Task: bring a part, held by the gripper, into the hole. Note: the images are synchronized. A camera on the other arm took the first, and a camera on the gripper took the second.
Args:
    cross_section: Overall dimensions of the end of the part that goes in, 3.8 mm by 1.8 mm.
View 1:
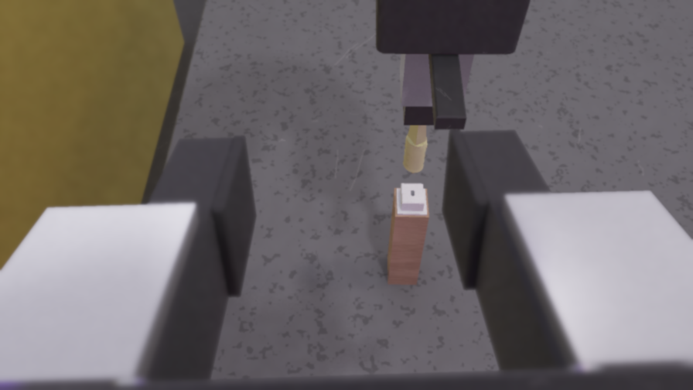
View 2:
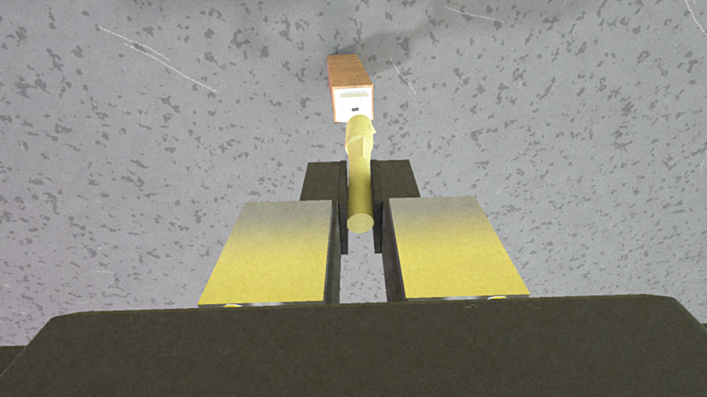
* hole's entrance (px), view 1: (412, 193)
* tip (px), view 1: (412, 170)
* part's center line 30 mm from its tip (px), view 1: (417, 133)
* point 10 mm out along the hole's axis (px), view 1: (414, 180)
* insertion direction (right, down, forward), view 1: [0.00, 0.64, 0.77]
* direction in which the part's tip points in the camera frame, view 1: [0.02, 0.55, 0.83]
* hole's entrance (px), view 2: (355, 109)
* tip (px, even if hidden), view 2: (358, 120)
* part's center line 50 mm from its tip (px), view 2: (359, 180)
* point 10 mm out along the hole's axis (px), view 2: (357, 117)
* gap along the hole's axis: 18 mm
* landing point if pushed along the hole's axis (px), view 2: (354, 105)
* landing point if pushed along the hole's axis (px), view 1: (409, 193)

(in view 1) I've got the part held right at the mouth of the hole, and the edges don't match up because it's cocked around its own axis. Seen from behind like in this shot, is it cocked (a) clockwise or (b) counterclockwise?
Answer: b

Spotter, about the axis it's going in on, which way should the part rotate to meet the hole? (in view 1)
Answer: Clockwise

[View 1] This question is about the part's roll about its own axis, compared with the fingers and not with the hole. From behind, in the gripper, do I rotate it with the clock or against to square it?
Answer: with

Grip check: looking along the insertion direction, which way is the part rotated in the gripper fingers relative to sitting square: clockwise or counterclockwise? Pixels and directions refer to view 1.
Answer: Counterclockwise

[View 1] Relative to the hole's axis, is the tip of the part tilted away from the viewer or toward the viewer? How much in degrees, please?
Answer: away, 7°
